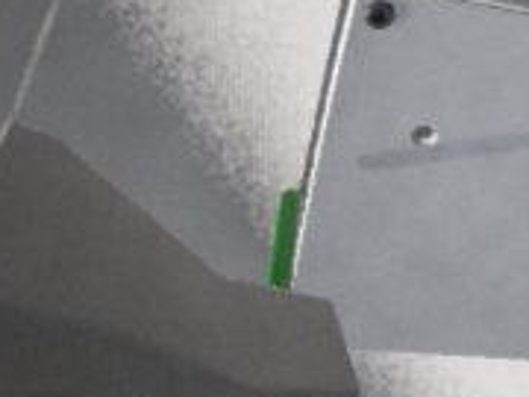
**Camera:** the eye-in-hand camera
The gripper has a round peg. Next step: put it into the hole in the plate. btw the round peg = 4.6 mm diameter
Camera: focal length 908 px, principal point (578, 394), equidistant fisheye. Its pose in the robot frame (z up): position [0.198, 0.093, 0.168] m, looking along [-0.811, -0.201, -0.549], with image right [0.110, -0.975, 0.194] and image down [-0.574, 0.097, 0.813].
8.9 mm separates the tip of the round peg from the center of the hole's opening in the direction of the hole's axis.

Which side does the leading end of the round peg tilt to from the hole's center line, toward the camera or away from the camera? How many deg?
away, 10 deg
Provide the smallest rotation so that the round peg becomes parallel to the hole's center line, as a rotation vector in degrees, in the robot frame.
[2, -10, 0]
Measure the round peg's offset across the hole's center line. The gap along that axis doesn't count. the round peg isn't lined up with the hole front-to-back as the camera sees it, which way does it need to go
forward, toward the camera
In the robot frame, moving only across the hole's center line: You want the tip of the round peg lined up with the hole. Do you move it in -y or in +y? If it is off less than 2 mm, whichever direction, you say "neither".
-y
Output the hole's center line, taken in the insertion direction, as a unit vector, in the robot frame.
[0.00, 0.00, -1.00]
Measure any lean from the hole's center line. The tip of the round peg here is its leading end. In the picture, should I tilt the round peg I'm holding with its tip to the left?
Yes
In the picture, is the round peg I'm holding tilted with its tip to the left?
No
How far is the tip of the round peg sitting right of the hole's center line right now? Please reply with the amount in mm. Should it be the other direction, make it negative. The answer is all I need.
-28
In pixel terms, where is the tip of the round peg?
(291, 198)
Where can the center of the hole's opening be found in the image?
(424, 135)
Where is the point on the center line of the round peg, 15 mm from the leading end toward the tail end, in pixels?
(285, 241)
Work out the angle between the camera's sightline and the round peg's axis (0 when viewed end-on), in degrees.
33 deg
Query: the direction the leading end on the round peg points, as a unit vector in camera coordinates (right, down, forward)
[-0.17, -0.71, 0.69]
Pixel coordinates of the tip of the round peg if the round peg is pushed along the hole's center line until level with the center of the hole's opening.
(292, 169)
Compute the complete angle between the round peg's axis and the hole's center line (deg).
10 deg
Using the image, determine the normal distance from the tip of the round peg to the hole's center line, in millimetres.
28 mm
